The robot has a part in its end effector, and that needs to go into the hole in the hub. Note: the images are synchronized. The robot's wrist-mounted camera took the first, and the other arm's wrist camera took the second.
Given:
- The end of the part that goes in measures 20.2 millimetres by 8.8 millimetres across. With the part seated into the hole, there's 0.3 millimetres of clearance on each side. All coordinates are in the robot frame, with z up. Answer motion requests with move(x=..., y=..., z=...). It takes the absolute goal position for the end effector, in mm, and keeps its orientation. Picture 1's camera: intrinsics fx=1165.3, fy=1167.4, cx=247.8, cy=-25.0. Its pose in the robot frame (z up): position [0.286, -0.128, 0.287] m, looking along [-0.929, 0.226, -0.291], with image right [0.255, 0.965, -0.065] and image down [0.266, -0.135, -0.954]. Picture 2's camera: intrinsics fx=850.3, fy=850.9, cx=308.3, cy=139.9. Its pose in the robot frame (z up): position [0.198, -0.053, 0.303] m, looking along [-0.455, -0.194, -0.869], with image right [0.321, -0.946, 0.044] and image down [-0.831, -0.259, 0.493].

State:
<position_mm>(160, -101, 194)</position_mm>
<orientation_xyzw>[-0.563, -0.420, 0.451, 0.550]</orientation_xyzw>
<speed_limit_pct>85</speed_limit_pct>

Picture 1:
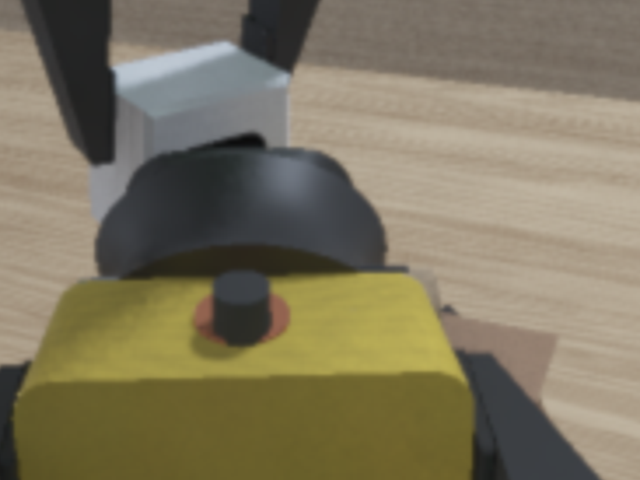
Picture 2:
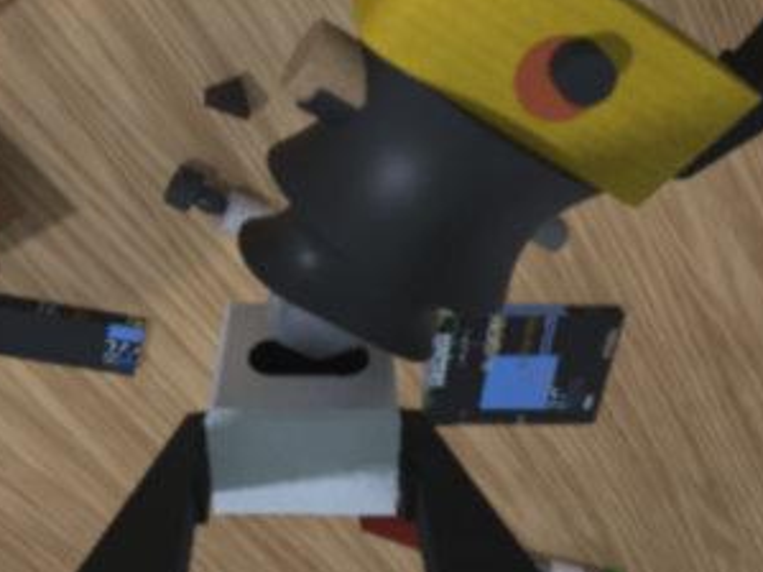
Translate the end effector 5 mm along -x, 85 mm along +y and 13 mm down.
move(x=155, y=-16, z=181)

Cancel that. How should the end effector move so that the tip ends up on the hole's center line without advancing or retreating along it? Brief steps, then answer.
Now at (160, -101, 194)
Move by (1, -2, 1)
x: 160 + 1 = 161
y: -101 - 2 = -103
z: 194 + 1 = 195
Answer: move(x=161, y=-103, z=195)
